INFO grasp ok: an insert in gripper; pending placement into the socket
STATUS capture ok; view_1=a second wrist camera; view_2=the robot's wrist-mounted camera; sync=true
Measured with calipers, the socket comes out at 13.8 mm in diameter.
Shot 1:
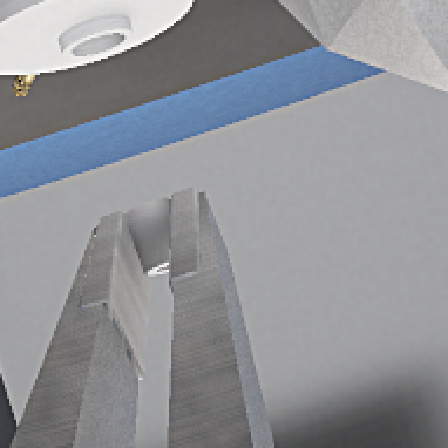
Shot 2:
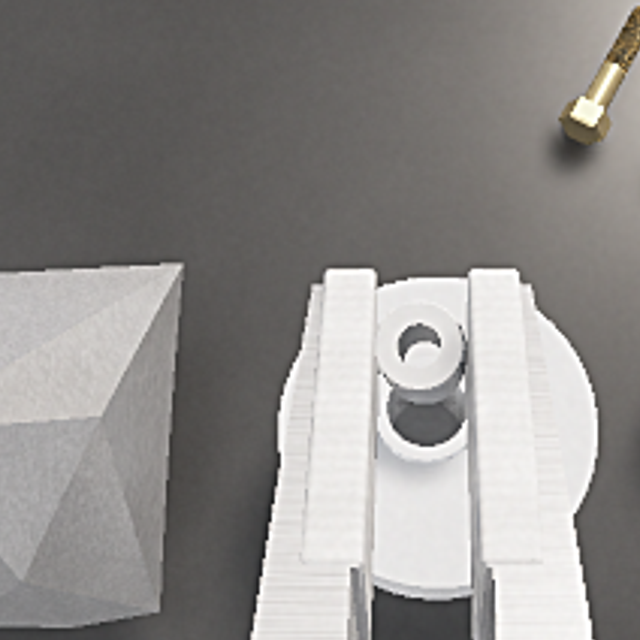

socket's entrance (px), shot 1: [98, 44]
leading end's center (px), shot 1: [148, 208]
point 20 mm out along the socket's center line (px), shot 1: [122, 122]
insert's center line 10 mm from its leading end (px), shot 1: [162, 249]
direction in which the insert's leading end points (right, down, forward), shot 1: [-0.32, -0.85, 0.41]
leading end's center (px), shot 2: [424, 361]
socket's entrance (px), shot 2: [426, 407]
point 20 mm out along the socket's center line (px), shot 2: [427, 374]
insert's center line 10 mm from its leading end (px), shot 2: [420, 350]
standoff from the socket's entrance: 41 mm
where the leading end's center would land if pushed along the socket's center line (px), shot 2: [424, 433]
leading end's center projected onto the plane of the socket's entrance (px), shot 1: [95, 39]
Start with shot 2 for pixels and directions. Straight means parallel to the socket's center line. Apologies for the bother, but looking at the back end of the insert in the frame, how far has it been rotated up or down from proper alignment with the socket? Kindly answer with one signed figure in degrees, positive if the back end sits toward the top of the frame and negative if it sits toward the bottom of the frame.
-9°
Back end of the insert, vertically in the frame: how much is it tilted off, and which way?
9°, down
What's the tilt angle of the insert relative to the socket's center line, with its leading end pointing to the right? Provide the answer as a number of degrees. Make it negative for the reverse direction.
+3
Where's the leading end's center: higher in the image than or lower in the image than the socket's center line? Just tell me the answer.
lower
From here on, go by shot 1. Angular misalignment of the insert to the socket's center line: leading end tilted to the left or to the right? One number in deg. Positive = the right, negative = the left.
-1
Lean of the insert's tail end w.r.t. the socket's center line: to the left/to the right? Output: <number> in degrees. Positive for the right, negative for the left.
+1
